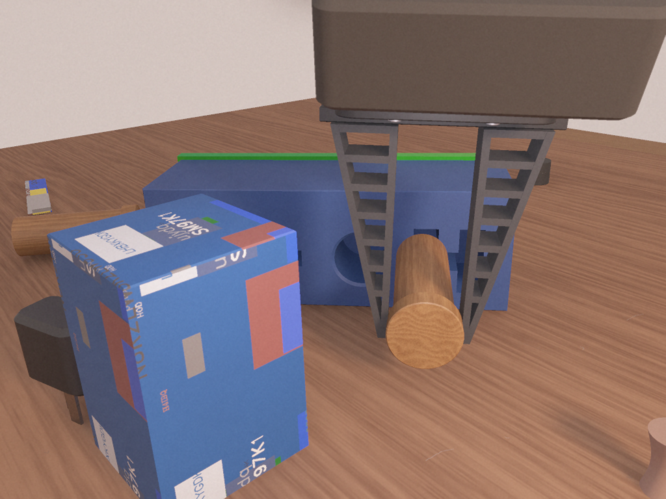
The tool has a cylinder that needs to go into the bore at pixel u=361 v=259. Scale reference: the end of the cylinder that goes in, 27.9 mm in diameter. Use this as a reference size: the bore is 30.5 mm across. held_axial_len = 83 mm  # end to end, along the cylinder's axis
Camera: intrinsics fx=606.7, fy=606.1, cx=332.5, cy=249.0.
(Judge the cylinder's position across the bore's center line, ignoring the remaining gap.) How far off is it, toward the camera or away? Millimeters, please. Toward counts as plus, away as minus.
+4.2 mm
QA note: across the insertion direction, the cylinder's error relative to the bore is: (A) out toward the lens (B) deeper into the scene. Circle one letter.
A
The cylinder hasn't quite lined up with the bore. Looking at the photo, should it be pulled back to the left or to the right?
It should be pulled back to the left.
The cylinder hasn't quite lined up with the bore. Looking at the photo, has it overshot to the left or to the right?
It has overshot to the right.
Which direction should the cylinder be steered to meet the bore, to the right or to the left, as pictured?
It should be steered to the left.
